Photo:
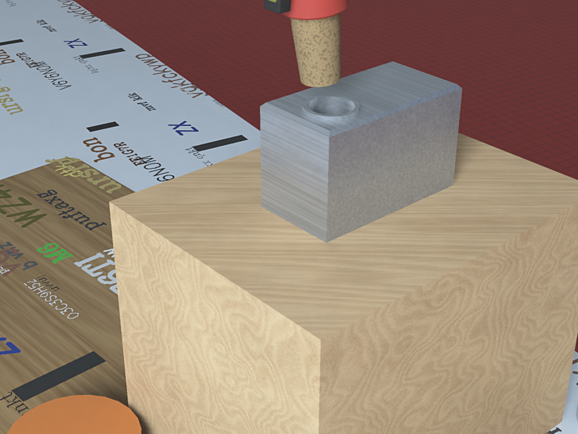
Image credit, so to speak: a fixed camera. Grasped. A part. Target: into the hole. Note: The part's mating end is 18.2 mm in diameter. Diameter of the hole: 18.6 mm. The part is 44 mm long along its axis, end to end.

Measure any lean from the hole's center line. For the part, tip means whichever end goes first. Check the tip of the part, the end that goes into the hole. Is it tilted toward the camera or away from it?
Away from it
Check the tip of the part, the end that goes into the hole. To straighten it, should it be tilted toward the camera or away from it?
Toward the camera
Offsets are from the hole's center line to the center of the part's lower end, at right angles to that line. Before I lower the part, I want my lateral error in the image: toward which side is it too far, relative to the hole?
The left.
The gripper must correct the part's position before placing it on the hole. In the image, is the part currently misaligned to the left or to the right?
To the left
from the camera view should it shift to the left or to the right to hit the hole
to the right
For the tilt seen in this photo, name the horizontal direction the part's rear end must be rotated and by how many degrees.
Right, 5.7°
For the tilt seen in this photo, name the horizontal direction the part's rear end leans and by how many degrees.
Left, 5.7°
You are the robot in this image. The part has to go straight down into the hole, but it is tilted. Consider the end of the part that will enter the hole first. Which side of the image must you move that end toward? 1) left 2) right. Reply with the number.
1
